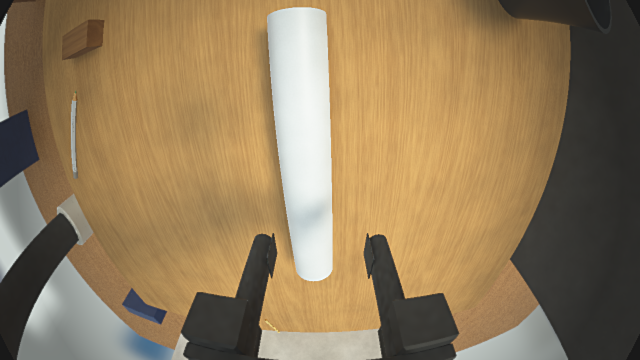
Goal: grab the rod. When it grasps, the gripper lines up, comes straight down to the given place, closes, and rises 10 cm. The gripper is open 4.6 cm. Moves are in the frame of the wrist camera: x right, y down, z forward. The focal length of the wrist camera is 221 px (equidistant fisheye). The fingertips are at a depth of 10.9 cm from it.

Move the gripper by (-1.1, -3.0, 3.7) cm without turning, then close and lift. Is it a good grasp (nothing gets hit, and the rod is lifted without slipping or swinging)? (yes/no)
no
